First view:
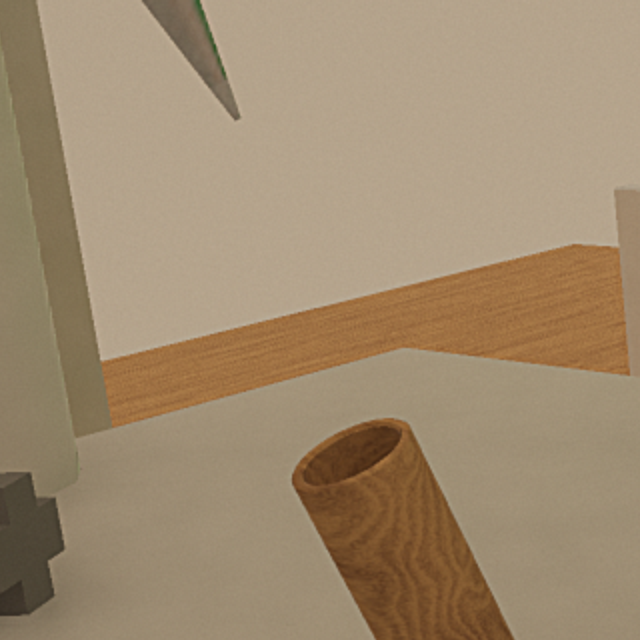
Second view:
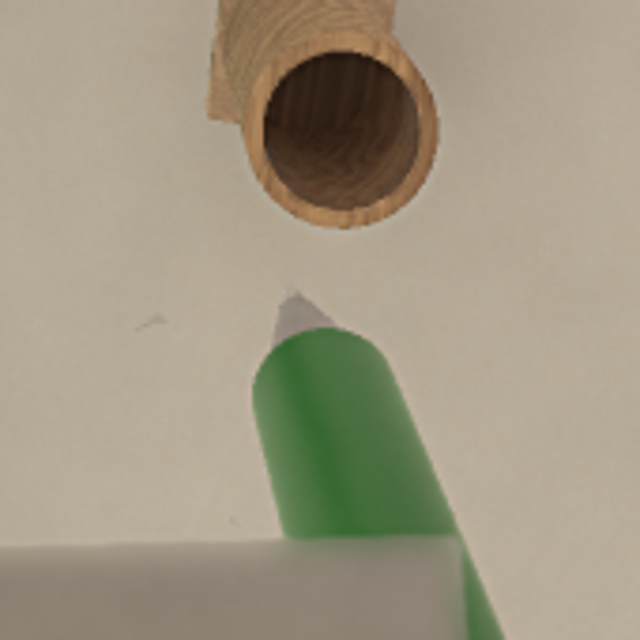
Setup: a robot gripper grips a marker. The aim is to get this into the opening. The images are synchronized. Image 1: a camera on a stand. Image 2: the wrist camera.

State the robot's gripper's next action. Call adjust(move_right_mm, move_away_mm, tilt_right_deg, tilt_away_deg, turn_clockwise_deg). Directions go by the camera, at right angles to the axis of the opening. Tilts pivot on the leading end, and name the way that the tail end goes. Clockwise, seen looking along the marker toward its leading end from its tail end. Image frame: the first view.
adjust(-8.6, -7.1, 2, -1, 0)
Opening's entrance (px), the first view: [350, 453]
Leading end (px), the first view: [237, 119]
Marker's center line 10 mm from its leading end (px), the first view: [208, 64]
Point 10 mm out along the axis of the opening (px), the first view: [326, 406]
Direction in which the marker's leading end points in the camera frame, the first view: [0.38, 0.78, 0.50]
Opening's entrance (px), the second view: [342, 133]
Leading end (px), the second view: [289, 291]
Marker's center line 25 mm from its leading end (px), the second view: [321, 387]
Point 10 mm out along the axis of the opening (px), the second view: [351, 152]
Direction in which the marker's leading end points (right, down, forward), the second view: [-0.21, -0.48, 0.85]
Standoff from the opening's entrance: 60 mm
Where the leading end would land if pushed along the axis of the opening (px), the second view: [250, 146]
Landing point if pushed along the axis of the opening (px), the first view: [386, 418]
